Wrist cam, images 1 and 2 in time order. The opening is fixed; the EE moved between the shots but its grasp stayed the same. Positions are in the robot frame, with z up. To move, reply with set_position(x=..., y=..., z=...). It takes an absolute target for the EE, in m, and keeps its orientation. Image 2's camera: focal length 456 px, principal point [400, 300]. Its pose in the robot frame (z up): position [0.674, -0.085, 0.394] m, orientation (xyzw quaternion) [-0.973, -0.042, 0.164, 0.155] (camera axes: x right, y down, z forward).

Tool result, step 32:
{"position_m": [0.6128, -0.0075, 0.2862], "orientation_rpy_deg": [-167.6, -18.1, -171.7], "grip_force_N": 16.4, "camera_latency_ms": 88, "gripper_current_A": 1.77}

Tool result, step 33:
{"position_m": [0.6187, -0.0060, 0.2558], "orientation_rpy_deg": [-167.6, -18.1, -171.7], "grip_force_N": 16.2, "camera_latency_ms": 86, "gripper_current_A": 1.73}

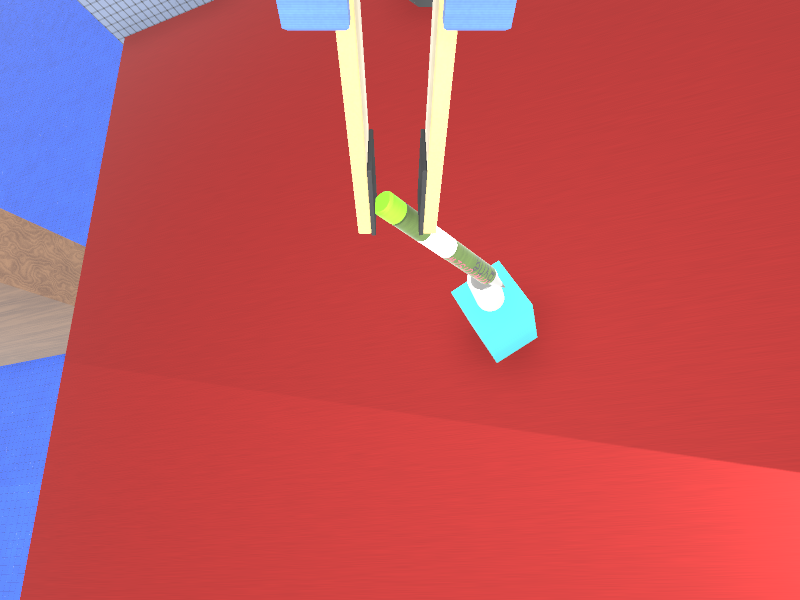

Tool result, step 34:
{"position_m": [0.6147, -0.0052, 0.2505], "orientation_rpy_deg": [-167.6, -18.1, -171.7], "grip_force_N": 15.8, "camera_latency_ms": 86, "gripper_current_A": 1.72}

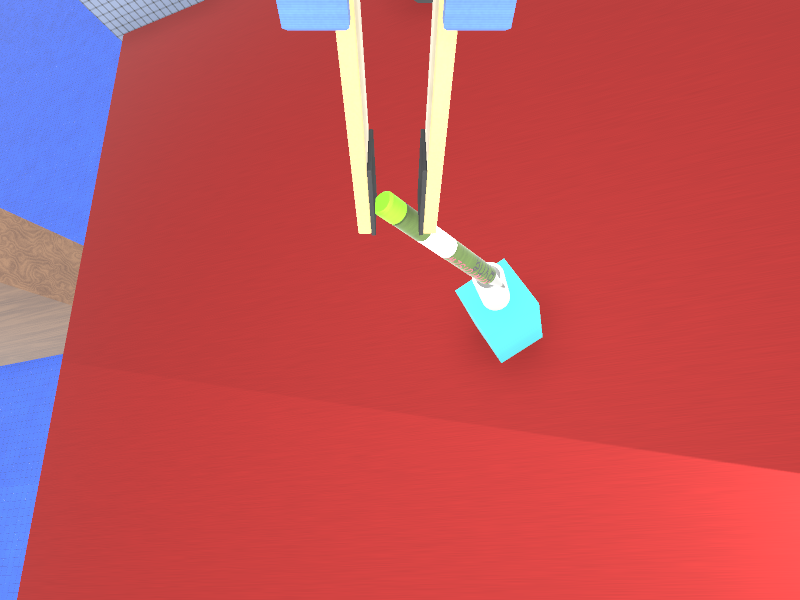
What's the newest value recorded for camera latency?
86 ms

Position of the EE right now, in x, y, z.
[0.6147, -0.0052, 0.2505]

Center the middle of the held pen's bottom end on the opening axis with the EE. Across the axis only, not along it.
set_position(x=0.6044, y=0.0044, z=0.2505)

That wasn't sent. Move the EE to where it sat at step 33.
set_position(x=0.6187, y=-0.0060, z=0.2558)

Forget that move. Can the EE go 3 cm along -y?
set_position(x=0.6147, y=-0.0352, z=0.2505)
